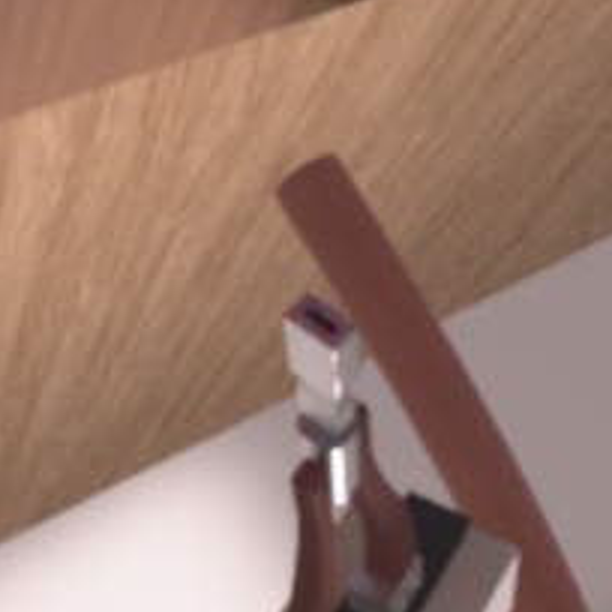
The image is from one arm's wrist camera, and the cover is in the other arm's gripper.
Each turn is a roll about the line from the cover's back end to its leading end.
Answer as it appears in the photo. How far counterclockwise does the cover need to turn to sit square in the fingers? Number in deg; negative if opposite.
10
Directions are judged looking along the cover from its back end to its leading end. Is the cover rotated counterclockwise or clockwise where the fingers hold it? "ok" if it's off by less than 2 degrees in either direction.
counterclockwise
